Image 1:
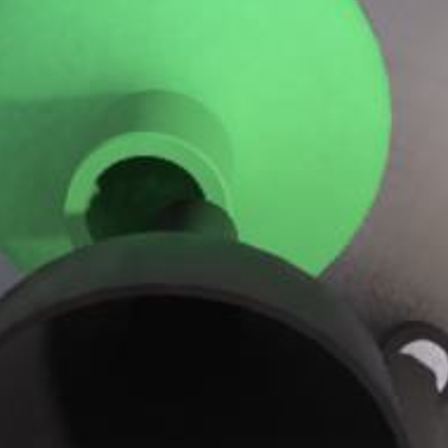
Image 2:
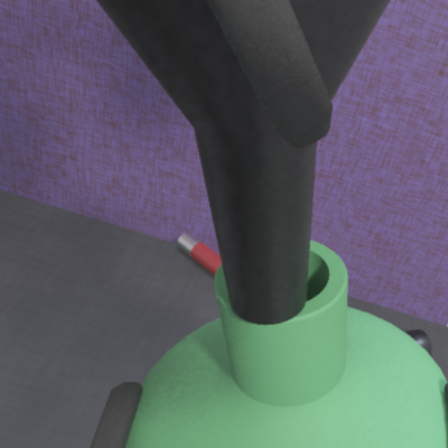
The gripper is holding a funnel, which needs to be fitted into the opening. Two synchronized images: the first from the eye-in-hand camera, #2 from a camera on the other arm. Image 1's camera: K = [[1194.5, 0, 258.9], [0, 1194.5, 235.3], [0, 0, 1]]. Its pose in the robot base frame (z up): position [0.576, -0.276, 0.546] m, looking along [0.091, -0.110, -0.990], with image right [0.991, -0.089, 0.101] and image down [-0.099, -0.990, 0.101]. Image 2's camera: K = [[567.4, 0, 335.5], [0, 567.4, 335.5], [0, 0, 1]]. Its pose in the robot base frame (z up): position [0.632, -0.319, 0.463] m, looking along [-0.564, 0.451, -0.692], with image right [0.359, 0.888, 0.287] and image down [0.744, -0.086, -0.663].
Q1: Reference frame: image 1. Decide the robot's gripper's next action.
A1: Move the funnel 5.7 mm left and 2.0 mm toward the camera. Then push it straight in.
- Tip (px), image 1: (192, 241)
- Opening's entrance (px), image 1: (146, 214)
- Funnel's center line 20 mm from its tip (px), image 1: (186, 309)
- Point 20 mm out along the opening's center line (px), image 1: (130, 285)
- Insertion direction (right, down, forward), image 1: [-0.01, -0.37, 0.93]
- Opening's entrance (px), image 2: (280, 274)
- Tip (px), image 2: (268, 298)
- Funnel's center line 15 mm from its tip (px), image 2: (261, 204)
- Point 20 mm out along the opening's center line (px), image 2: (269, 146)
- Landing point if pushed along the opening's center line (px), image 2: (268, 301)
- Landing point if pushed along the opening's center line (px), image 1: (193, 238)
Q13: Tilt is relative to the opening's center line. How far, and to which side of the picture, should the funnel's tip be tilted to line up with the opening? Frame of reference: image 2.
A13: 2° to the right
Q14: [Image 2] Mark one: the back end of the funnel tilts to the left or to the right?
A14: right
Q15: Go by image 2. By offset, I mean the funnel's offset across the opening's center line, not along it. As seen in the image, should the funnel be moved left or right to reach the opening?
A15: Right
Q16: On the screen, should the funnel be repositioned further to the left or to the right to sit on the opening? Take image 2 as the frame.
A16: It should be repositioned further to the right.
